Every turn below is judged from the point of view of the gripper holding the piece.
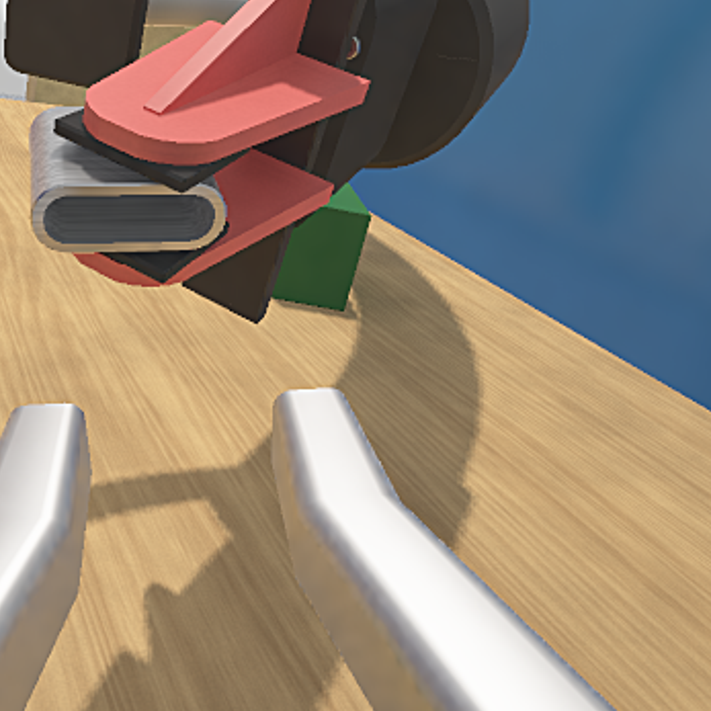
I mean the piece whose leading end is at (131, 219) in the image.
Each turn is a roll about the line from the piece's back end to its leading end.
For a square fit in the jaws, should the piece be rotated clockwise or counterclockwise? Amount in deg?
Counterclockwise, 6.1 degrees
